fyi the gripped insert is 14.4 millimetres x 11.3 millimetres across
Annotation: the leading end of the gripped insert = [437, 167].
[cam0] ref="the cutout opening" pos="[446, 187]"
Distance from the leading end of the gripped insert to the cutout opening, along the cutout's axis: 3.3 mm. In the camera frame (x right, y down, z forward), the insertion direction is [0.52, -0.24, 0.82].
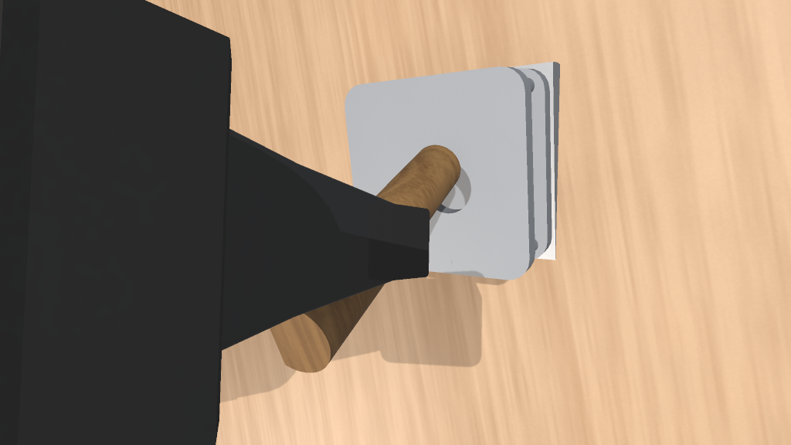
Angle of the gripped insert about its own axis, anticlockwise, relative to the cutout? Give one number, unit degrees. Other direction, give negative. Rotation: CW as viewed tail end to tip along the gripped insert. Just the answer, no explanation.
3

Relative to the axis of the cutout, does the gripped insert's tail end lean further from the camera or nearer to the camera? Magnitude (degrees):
nearer, 3°

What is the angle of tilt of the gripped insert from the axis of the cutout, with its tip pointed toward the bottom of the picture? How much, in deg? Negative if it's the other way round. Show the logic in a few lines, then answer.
Tip at [437, 167]
50 mm back along its center line: [366, 252]
If it were straight, that would be at [332, 201]
The difference has a component of 59.0 px toward the bottom of the picture
At about 4.63 px/mm, that's 59.0 / 4.63 = 12.7 mm
Its tail end leans asin(12.7 / 50) = 15° that way, so its tip points toward the top of the picture
Answer: -15

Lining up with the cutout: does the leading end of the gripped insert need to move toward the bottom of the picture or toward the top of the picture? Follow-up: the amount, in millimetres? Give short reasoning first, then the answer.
Tip at [437, 167], cutout at [446, 187]
Gap along the axis ≈ 3.3 mm
Pushed straight in, it lands at [442, 166]
Its miss has a component of 21.3 px toward the top of the picture
Scale that way ≈ 3.27 px/mm
Offset = 21.3 / 3.27 = 6.5 mm
Answer: down, 6.5 mm
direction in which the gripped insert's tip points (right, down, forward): [0.38, -0.46, 0.81]
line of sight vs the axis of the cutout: 28°
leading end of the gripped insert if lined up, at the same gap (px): [441, 189]
